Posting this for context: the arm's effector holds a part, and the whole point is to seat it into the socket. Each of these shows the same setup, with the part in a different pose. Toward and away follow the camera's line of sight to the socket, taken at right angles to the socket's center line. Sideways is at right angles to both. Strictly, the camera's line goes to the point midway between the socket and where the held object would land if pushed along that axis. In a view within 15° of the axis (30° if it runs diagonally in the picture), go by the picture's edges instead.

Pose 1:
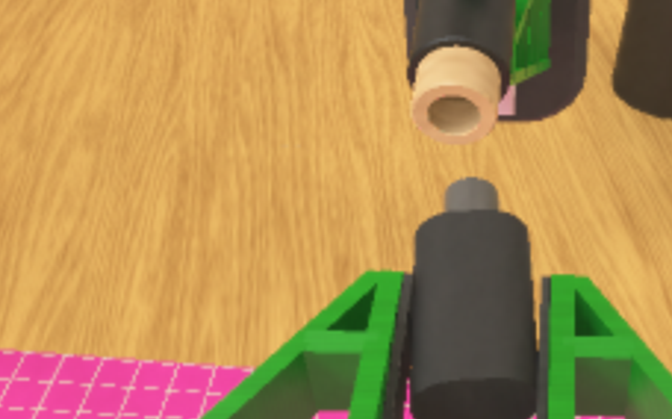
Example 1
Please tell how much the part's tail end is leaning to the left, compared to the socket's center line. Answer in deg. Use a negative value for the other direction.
-5
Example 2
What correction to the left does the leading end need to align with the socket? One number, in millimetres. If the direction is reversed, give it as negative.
3.5
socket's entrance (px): [454, 115]
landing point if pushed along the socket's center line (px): [481, 90]

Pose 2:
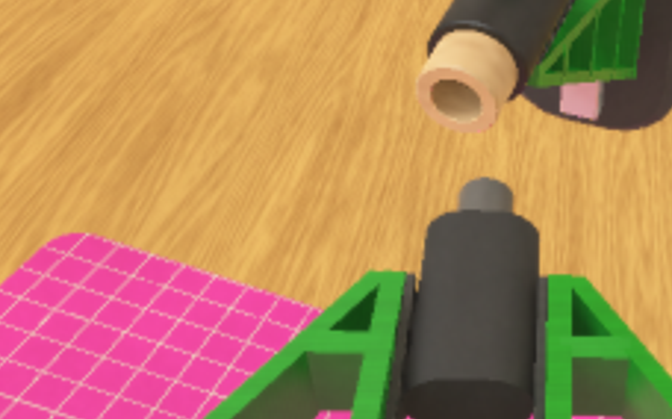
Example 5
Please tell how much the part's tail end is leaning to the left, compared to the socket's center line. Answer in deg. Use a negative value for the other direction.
-15
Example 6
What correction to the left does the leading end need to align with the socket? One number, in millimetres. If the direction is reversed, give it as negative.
9.4
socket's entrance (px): [456, 101]
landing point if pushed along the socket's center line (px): [524, 117]

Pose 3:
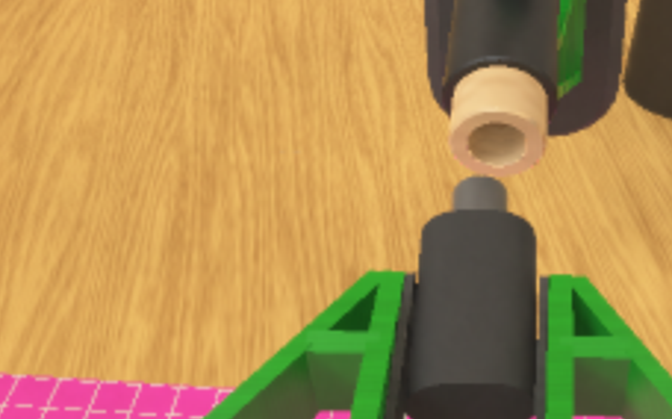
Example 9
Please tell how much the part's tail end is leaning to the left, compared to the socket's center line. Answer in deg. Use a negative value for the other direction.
-2
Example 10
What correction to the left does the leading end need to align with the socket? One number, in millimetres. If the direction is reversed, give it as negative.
-1.7
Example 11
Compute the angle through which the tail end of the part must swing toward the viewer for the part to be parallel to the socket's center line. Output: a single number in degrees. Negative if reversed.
1
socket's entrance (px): [497, 145]
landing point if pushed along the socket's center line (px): [483, 164]

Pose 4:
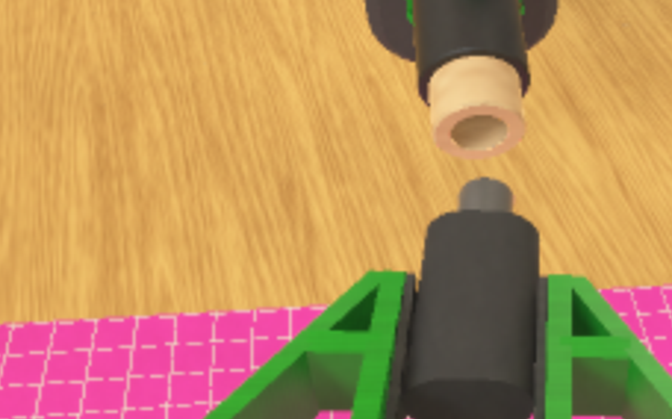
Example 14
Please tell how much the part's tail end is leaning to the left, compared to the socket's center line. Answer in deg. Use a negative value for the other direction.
8
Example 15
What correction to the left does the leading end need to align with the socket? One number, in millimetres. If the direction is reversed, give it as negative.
0.0
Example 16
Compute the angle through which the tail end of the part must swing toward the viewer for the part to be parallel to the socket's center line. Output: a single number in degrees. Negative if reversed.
-9
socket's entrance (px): [479, 133]
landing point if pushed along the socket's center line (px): [480, 133]

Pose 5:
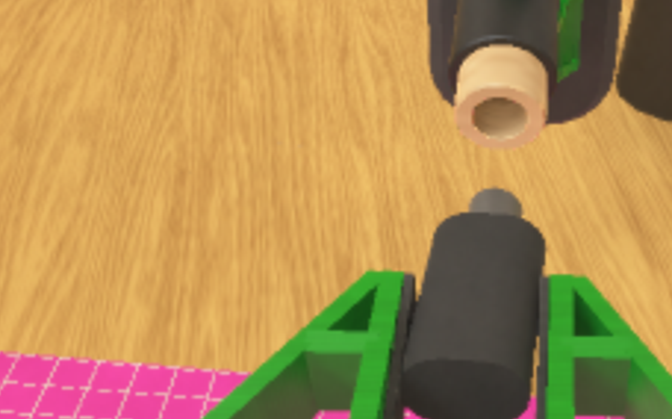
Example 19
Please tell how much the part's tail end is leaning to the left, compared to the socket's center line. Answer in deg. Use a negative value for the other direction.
4
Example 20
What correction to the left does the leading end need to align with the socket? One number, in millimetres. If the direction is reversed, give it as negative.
0.4
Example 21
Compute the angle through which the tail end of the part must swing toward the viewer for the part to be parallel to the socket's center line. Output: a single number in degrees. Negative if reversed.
-8
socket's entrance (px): [499, 118]
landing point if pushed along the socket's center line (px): [501, 136]

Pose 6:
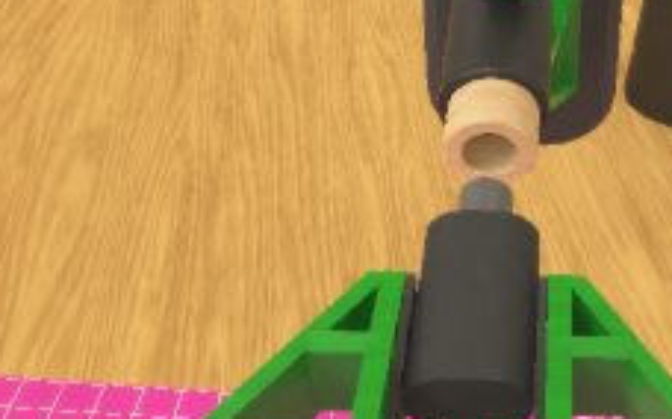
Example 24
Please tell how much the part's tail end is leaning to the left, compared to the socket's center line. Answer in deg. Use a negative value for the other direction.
0
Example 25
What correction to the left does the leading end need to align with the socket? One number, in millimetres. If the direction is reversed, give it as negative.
0.0
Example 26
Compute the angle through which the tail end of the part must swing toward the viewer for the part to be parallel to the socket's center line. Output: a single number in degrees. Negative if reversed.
0
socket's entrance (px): [490, 154]
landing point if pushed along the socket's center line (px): [490, 154]
